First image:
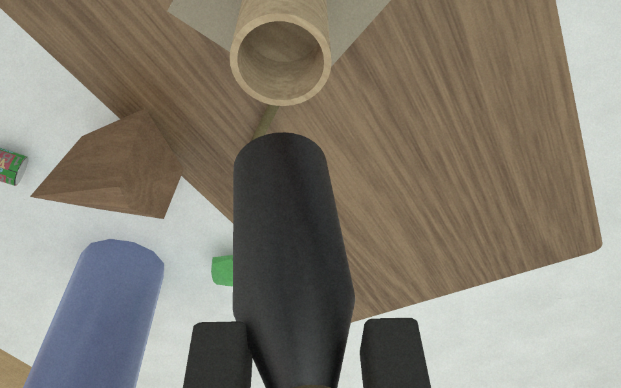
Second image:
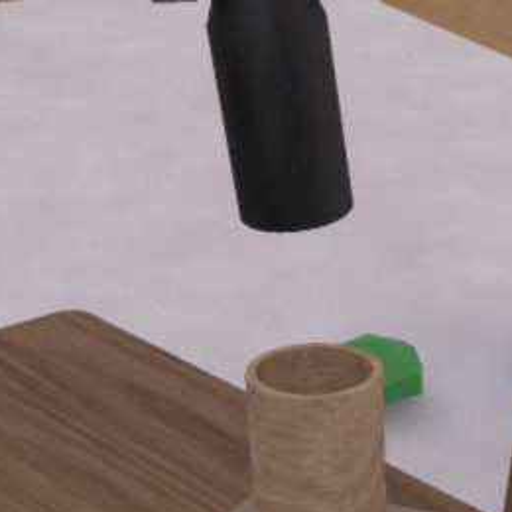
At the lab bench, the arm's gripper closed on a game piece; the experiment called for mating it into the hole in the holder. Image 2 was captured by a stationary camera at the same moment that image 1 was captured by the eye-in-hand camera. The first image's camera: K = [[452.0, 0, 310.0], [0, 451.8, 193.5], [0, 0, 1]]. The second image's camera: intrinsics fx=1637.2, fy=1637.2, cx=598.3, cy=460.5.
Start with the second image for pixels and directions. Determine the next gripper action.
Swing the game piece's tail end 6° right, pivoting on its leading end. Shift the game piece 1.8 mm right and 10.6 mm towards the camera. Then guide it straight in.
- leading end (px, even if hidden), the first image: (280, 168)
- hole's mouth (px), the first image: (280, 63)
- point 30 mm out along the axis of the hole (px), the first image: (275, 139)
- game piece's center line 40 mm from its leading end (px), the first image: (297, 335)
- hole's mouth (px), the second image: (314, 369)
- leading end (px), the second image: (297, 213)
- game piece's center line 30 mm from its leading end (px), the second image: (271, 48)
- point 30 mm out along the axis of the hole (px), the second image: (307, 213)
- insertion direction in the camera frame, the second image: [-0.04, 0.89, 0.46]
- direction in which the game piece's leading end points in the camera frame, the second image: [0.06, 0.87, 0.49]
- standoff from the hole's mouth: 26.5 mm
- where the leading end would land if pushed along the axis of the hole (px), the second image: (303, 347)
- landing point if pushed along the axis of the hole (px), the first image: (284, 100)
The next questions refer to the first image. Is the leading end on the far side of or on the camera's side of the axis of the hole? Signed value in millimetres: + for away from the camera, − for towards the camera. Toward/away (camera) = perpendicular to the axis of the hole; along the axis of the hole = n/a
10.6
